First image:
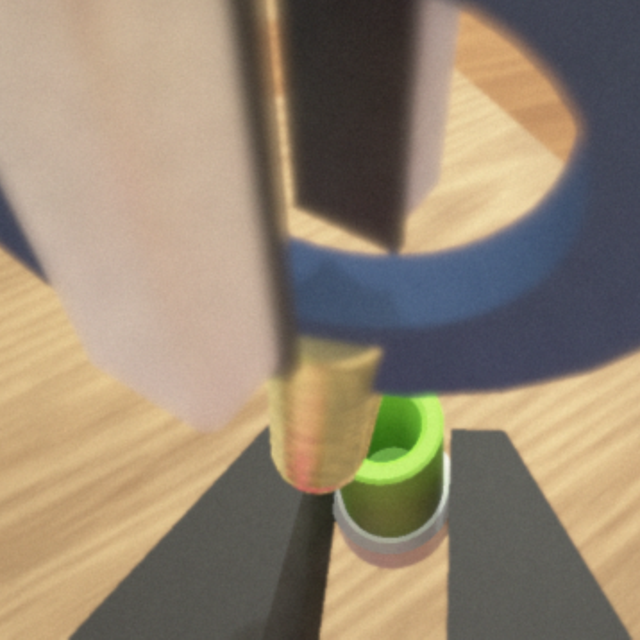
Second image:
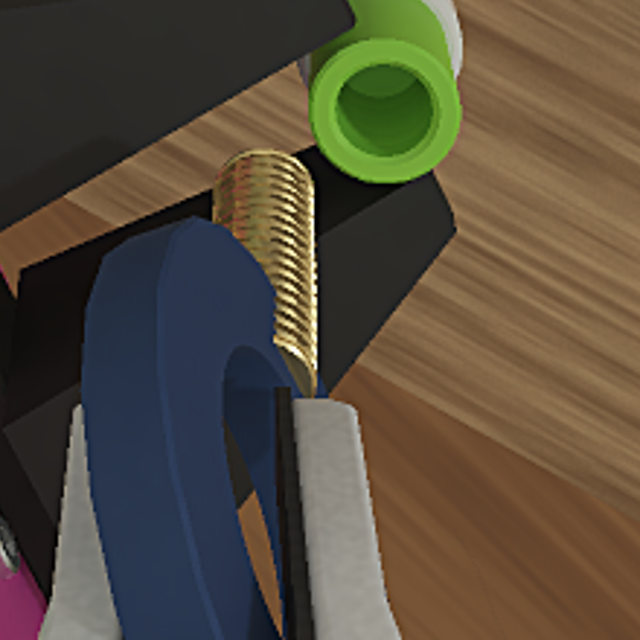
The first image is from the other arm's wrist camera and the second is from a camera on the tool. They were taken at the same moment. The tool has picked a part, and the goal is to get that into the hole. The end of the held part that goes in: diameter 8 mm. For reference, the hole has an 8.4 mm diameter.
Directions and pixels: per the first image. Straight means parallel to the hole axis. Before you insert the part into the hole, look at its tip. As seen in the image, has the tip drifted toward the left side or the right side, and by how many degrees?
The left side, 9 degrees
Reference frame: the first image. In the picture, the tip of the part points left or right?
left
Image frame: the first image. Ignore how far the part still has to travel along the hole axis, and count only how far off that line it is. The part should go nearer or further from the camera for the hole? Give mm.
Further, 7.7 mm.
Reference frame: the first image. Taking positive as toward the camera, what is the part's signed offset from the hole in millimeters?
+7.7 mm
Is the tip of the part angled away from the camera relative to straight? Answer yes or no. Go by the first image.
yes
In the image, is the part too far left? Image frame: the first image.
Yes
